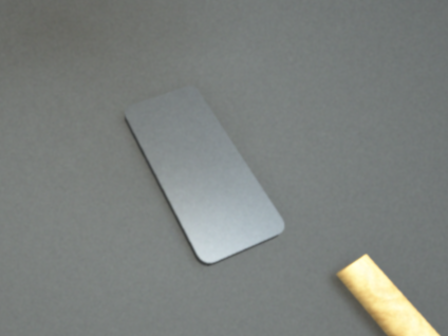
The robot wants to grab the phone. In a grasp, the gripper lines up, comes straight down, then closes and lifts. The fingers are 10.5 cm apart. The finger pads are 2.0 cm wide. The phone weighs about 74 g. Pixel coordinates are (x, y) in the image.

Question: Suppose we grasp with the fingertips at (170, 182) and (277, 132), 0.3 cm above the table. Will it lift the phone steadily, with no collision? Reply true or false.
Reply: false
